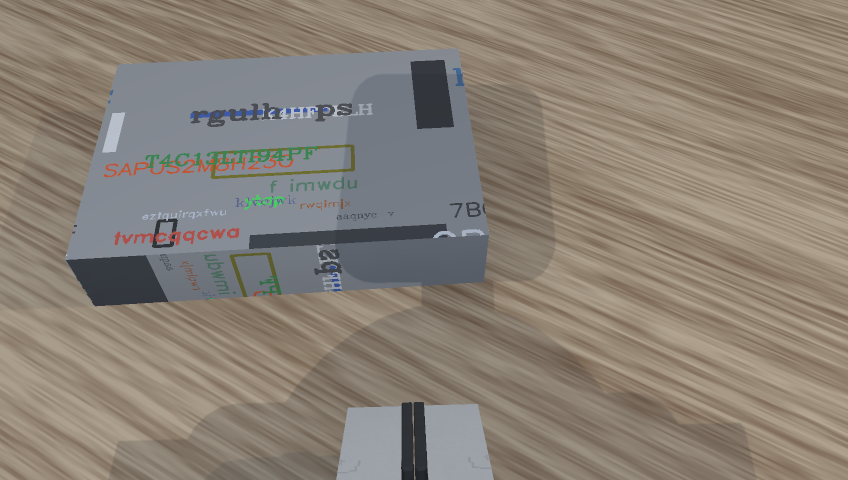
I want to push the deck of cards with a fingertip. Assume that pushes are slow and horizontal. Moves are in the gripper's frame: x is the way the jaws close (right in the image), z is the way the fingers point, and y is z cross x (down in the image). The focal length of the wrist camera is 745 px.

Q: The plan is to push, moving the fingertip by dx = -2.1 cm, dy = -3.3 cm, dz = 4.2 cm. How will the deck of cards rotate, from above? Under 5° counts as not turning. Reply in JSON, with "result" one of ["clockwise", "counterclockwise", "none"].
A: {"result": "none"}

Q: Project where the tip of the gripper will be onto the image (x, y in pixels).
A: (310, 198)

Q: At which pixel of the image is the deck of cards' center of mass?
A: (290, 167)

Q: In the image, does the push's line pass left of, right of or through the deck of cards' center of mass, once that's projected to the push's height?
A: Through it

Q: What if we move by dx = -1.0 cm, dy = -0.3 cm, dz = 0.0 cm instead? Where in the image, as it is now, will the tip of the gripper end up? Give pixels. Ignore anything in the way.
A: (352, 417)
